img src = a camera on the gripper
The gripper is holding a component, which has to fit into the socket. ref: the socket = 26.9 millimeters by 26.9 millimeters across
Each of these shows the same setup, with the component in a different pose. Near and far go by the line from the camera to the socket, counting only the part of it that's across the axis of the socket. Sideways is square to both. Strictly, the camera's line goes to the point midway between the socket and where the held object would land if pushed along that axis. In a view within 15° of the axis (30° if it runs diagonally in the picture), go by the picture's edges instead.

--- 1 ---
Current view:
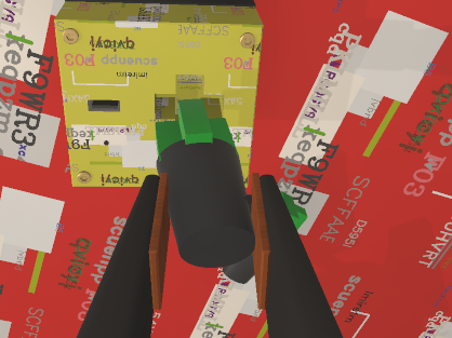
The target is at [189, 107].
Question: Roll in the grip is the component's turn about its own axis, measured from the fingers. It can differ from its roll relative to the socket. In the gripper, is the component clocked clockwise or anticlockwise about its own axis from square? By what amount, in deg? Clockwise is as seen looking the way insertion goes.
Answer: 0°
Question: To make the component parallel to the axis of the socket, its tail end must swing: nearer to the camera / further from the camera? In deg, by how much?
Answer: Nearer, 2°
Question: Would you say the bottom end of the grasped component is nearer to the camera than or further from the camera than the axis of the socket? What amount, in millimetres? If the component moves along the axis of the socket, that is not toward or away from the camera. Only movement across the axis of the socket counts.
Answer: Nearer, 4.6 mm
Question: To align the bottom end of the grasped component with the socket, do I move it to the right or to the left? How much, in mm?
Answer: 0.0 mm

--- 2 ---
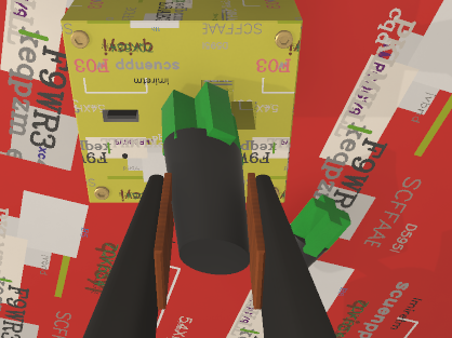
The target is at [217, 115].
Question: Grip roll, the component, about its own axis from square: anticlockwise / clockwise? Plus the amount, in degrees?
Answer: Clockwise, 31°
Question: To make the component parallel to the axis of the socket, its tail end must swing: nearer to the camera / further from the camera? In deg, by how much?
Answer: Nearer, 9°
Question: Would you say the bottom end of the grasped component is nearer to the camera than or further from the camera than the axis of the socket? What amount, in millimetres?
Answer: Nearer, 3.1 mm
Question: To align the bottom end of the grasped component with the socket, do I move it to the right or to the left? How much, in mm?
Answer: Right, 6.3 mm

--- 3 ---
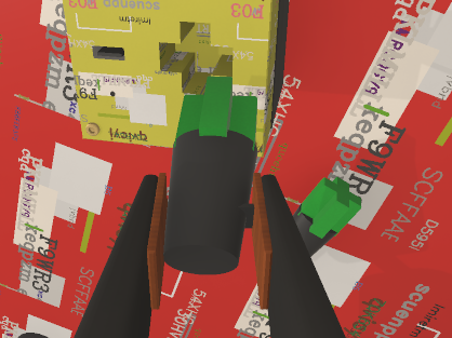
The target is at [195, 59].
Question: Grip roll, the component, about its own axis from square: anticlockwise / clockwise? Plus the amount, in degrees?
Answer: Anticlockwise, 3°
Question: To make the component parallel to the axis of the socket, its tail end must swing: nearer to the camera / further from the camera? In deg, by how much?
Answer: Nearer, 11°
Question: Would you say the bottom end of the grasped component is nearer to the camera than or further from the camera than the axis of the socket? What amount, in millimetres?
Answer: Further, 0.5 mm
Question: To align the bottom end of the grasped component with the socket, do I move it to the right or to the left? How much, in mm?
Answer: Left, 15.0 mm

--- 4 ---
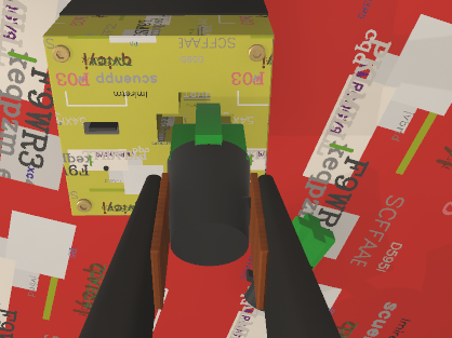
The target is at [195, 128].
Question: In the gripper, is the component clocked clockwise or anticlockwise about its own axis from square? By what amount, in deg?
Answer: 0°
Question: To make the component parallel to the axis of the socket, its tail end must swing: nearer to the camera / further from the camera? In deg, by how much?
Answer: 0°
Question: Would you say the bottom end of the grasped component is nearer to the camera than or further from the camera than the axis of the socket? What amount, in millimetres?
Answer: Nearer, 0.2 mm
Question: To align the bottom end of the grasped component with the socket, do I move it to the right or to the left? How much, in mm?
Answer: Left, 4.6 mm

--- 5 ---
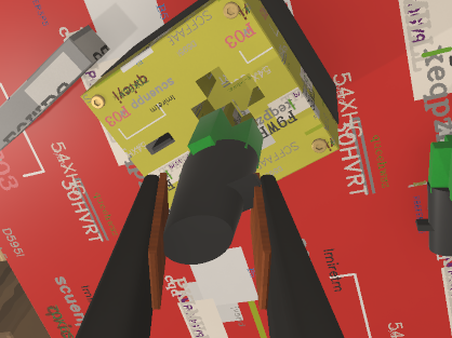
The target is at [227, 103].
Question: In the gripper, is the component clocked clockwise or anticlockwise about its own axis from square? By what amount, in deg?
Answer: Anticlockwise, 30°
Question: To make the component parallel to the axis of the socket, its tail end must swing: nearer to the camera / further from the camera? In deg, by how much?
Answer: Further, 1°
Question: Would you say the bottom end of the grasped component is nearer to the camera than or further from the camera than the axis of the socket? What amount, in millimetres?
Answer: Further, 4.3 mm
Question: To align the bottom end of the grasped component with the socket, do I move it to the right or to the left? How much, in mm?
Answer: Left, 5.0 mm

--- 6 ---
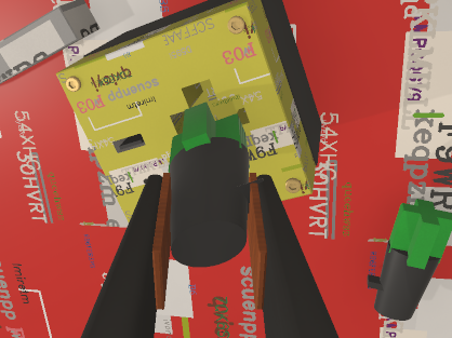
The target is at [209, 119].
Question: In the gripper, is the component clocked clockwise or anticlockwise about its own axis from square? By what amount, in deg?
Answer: Anticlockwise, 22°
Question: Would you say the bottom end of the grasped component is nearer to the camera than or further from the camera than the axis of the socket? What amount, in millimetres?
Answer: Further, 2.3 mm
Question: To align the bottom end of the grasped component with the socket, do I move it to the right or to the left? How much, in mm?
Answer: Left, 2.7 mm

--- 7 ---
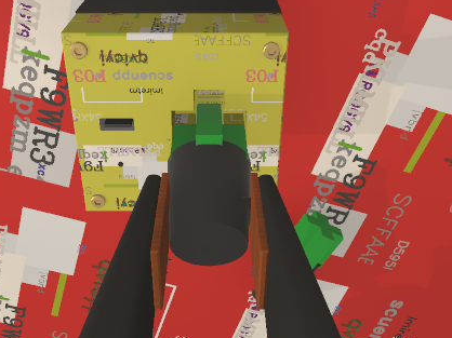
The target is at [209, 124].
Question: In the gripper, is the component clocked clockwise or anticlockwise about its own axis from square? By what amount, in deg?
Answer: 0°
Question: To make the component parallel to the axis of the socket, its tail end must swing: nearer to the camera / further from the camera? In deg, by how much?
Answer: 0°
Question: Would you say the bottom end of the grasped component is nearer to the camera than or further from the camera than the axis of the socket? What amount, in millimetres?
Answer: 0.0 mm
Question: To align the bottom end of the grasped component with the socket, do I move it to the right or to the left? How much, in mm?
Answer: 0.0 mm

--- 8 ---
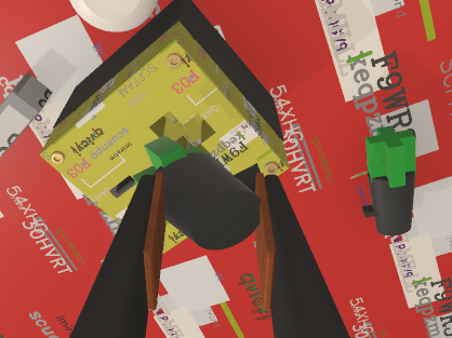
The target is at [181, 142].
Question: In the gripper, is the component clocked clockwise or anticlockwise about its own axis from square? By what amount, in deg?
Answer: Anticlockwise, 23°
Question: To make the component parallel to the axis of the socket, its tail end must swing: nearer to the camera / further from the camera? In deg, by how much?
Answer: Further, 20°
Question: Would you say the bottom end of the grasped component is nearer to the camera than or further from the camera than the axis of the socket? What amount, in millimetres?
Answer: Nearer, 3.9 mm
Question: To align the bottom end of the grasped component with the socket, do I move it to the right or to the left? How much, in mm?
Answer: Right, 4.3 mm
